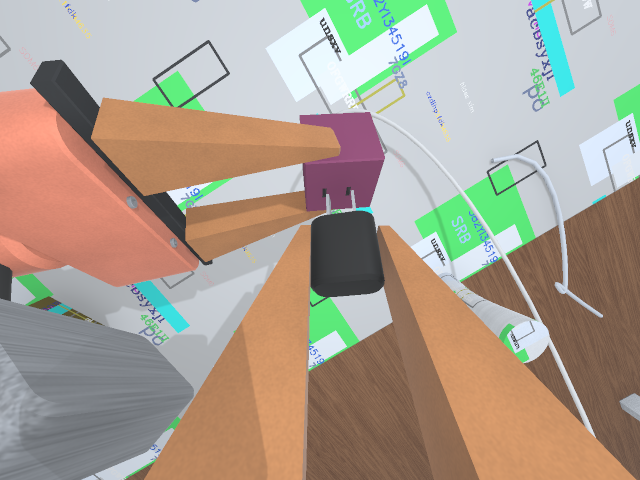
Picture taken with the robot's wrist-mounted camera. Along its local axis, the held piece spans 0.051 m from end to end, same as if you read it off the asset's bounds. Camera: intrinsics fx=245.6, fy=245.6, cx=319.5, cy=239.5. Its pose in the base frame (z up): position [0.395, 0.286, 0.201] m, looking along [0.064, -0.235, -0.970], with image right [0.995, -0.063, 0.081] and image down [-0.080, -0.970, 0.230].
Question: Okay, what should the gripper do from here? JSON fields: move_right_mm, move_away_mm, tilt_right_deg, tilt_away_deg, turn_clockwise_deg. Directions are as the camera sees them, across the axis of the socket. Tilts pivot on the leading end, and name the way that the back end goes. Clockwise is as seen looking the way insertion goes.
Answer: {"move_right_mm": -1.8, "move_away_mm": 0.9, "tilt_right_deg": 4, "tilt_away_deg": 5, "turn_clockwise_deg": 12}
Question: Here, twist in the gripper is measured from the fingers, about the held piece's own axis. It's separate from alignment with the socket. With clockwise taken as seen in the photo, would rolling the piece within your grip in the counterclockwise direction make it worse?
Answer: Yes
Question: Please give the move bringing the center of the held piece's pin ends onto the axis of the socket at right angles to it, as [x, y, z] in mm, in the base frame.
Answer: [-1.5, -0.9, -0.9]
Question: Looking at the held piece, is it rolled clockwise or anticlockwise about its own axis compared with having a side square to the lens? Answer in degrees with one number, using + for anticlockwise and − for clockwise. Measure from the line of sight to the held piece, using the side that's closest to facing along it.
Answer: +5
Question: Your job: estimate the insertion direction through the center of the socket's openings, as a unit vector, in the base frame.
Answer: [0.00, 0.73, -0.69]
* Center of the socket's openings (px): (336, 192)
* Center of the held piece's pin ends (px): (340, 195)
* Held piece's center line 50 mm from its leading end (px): (347, 285)
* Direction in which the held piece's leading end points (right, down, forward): [-0.01, -0.83, 0.56]
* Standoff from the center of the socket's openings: 4 mm
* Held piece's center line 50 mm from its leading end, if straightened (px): (357, 288)
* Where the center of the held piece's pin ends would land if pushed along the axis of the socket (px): (339, 190)
